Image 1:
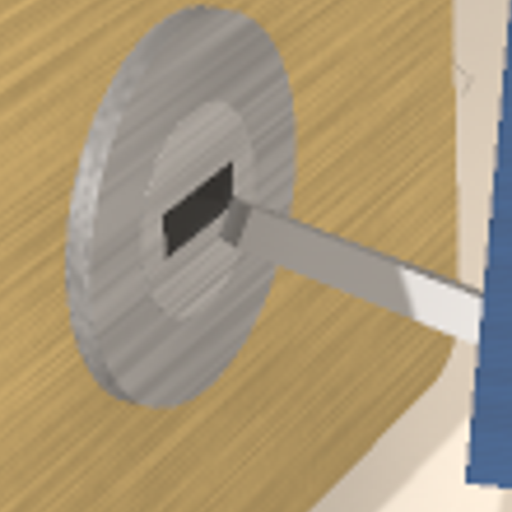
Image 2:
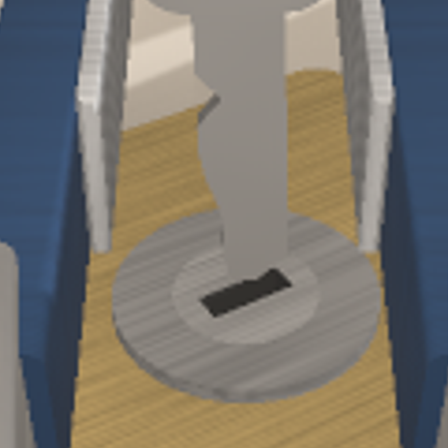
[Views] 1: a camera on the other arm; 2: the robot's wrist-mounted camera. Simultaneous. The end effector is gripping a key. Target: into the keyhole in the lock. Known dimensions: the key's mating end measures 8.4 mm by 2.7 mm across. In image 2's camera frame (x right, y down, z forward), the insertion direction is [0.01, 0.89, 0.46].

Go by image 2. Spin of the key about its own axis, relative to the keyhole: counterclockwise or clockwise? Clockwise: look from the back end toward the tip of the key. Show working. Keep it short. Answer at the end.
Across its tip, its midline runs from [231, 272] to [257, 271]
Matched to the keyhole, that would run from [233, 275] to [255, 267]
So it's rolled about 31° clockwise
Answer: Clockwise
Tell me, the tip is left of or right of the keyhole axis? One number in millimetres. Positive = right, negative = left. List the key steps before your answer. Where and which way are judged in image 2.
Tip at [244, 271], keyhole at [245, 292]
Gap along the axis ≈ 2.6 mm
Pushed straight in, it lands at [244, 291]
Its miss has a component of 1.3 px left
Scale that way ≈ 10.22 px/mm
Offset = 1.3 / 10.22 = 0.1 mm
Answer: -0.1
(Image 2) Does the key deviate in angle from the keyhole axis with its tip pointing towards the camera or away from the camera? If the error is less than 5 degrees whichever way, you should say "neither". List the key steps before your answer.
If it were straight, the key would be seen about 47° from end-on
It's seen about 57° from end-on
Its back end leans 57 - 47 = 10° away from the camera, so its tip points towards the camera
Answer: Towards
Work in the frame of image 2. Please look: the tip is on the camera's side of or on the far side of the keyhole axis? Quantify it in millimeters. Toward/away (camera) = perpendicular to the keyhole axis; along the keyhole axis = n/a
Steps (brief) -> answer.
Image 2: tip at [244, 271], keyhole at [245, 292]
Image 1: tip at [234, 219], keyhole at [199, 209]
Let g be the gap along the axis, d the offset away from image 2's camera, and s the offset to the right in image 2
s ≈ -0.1 mm
In image 2 it looks 2.0 mm out along the axis: 0.73 g + 0.69 d = 2.0
In image 1 it looks 0.2 mm across the axis (down is positive): 1.0 d - 0.02 s = 0.2
Solving: g = 2.6 mm, d = 0.2 mm
Answer: 0.2 mm to the far side
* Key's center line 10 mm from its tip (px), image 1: [364, 271]
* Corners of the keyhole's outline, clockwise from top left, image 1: [162, 215], [231, 160], [234, 204], [165, 260]
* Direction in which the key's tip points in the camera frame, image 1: [-0.86, -0.31, 0.40]
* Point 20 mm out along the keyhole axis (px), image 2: [244, 130]
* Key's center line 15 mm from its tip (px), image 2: [240, 136]
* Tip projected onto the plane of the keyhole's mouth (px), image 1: [199, 212]
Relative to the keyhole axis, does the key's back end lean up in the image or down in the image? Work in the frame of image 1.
Down
